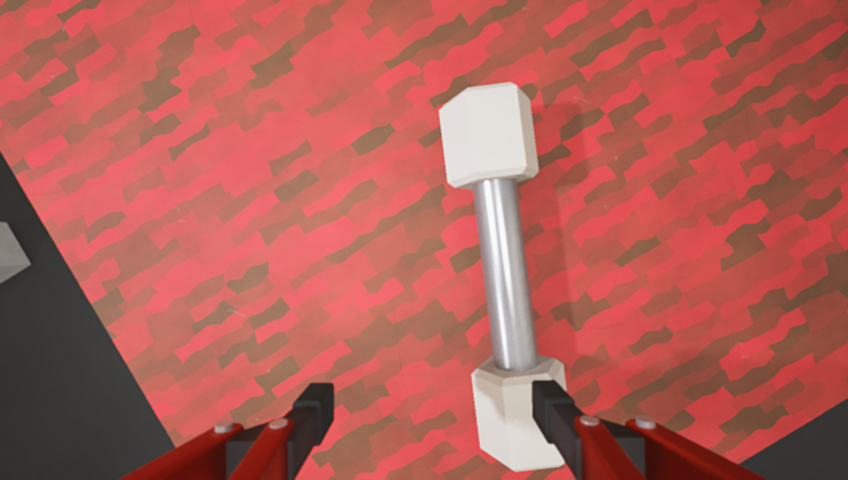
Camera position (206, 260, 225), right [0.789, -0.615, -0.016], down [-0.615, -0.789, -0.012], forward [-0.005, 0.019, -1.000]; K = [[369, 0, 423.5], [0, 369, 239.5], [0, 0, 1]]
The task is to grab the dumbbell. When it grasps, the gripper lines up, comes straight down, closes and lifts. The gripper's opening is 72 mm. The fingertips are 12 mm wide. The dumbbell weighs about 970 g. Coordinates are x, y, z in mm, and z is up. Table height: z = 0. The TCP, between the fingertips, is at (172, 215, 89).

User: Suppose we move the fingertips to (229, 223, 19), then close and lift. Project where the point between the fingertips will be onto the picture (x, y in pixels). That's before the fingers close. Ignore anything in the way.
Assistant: (504, 272)

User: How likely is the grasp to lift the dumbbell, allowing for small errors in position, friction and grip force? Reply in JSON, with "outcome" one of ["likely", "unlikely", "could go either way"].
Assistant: {"outcome": "likely"}
